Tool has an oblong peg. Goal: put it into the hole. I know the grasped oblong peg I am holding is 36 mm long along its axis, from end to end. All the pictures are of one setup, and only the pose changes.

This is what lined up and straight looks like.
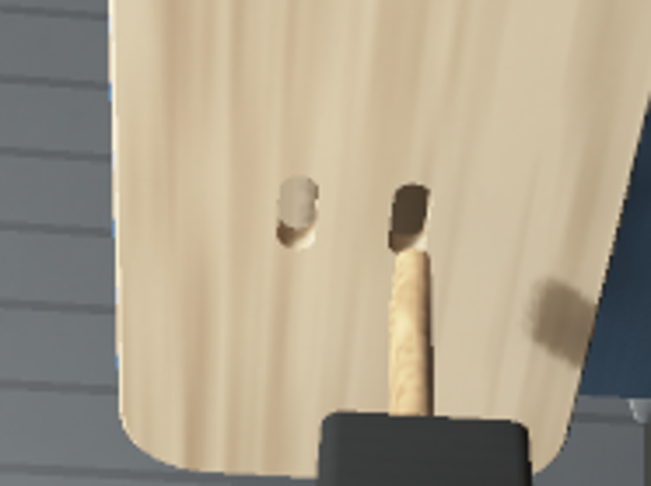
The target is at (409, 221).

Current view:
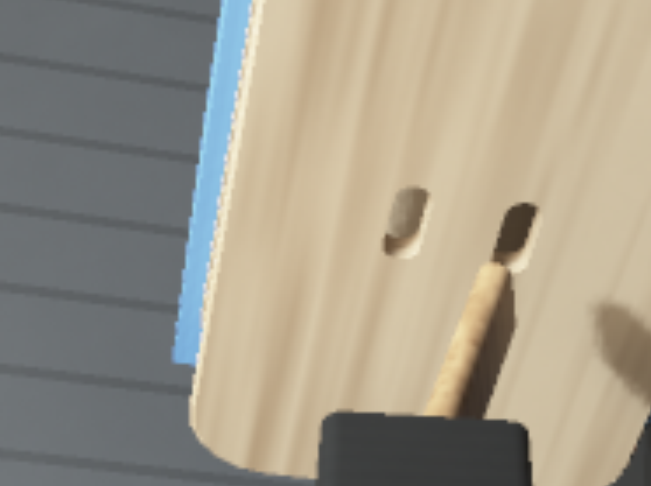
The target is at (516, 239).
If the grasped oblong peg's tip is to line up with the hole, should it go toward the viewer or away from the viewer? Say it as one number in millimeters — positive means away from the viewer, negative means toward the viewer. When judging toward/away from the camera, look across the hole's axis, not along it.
0.8
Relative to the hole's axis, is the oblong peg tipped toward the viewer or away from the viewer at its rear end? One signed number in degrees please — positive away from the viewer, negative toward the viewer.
-3
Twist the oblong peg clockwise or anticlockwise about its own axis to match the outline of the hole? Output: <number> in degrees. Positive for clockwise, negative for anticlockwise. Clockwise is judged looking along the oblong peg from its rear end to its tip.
17
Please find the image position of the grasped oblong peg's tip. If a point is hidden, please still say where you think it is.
(497, 299)

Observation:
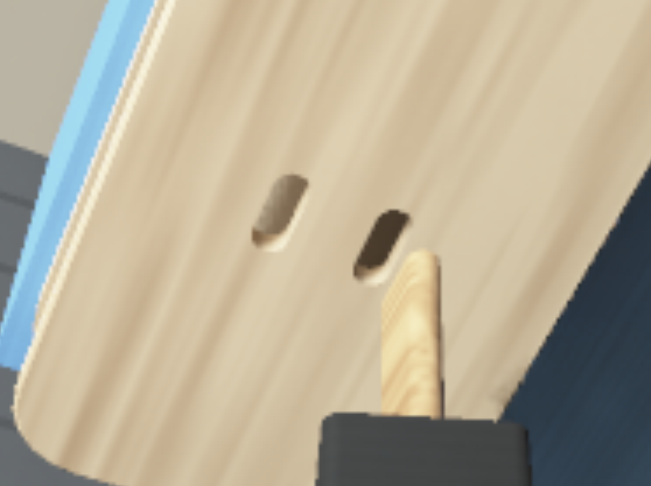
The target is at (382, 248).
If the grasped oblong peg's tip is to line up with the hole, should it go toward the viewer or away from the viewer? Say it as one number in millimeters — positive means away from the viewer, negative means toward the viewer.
3.2
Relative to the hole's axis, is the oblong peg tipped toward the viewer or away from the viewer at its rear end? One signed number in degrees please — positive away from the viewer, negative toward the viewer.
9
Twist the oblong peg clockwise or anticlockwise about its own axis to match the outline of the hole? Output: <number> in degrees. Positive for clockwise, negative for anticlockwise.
1
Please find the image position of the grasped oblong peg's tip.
(410, 284)

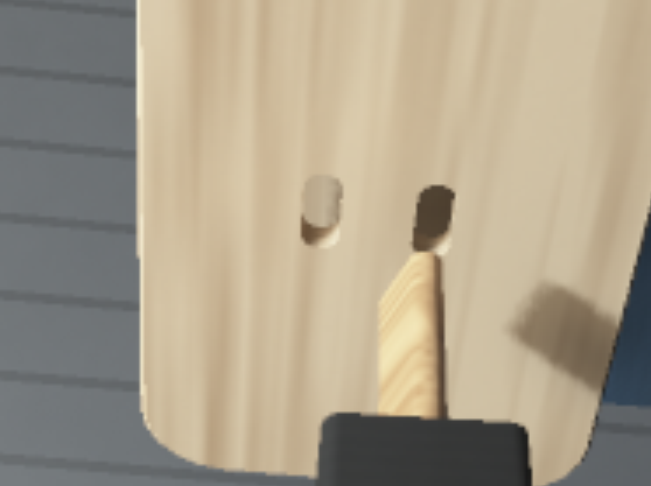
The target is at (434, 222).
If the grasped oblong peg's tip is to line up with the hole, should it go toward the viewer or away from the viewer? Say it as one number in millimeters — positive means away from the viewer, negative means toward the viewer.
-0.6
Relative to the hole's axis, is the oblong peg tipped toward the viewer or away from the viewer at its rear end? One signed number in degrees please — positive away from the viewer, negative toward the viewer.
0
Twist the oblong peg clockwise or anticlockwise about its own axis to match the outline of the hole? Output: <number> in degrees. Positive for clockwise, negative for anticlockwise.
-22
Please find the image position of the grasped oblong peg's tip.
(410, 284)

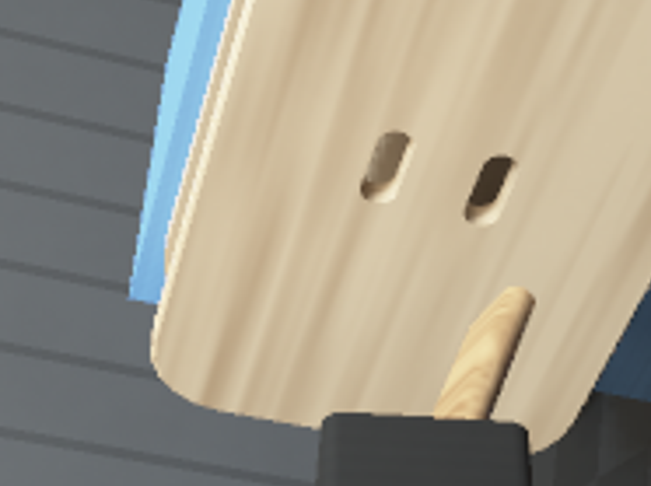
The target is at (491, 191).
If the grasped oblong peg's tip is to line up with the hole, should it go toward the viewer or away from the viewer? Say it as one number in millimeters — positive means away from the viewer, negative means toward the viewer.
-1.5
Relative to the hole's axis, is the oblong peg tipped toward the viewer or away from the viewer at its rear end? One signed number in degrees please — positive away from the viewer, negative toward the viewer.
-7
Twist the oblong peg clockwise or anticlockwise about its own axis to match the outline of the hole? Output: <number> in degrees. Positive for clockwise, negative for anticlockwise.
-14
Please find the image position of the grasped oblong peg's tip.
(501, 317)

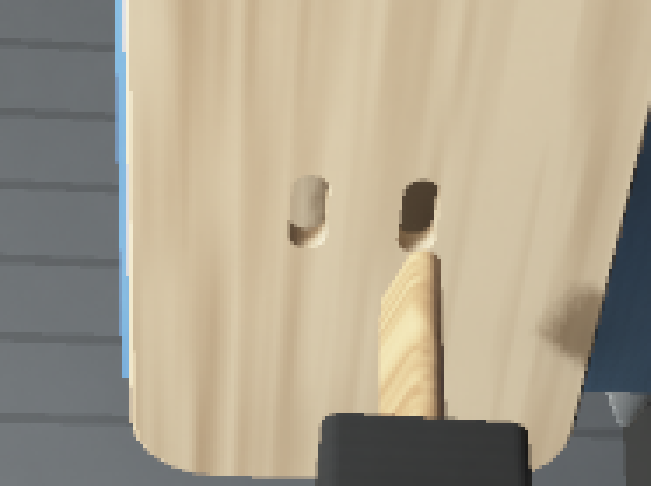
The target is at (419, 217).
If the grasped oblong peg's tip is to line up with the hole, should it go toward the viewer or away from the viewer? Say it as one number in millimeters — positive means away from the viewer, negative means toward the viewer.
1.2
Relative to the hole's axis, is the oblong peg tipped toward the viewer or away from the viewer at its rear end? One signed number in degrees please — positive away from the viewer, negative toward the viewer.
1
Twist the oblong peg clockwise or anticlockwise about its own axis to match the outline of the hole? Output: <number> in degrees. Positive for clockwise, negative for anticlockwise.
-19
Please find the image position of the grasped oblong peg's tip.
(410, 284)

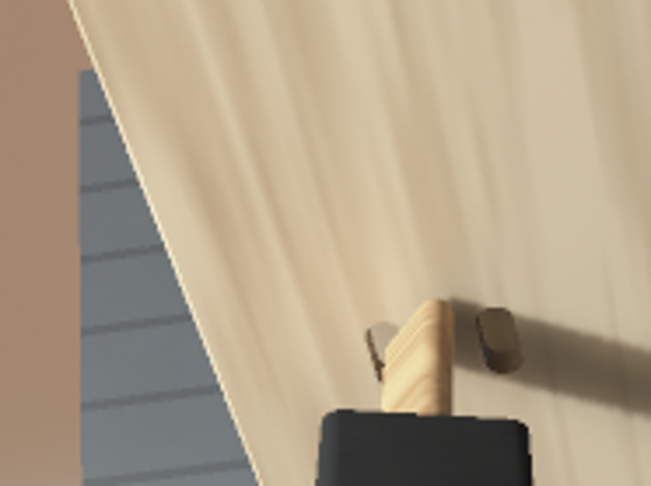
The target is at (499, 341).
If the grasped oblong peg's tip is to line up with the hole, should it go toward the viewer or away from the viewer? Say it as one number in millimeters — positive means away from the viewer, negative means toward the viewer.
2.7
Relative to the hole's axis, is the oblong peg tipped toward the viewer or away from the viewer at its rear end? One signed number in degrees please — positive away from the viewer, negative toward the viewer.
-11
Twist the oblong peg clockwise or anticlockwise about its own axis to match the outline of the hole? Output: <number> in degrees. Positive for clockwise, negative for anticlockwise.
-44
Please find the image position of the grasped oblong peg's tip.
(418, 333)

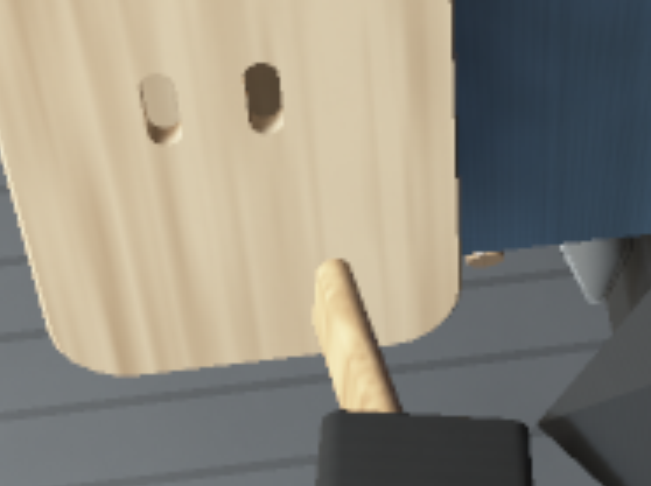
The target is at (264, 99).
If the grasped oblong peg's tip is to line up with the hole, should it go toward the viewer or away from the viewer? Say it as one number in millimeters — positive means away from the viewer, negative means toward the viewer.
0.0
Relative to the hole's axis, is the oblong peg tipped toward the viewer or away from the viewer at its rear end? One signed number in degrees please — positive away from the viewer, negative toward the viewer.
0
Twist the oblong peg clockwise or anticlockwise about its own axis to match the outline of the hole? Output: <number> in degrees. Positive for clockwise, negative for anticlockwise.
-8
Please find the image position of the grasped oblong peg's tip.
(331, 295)
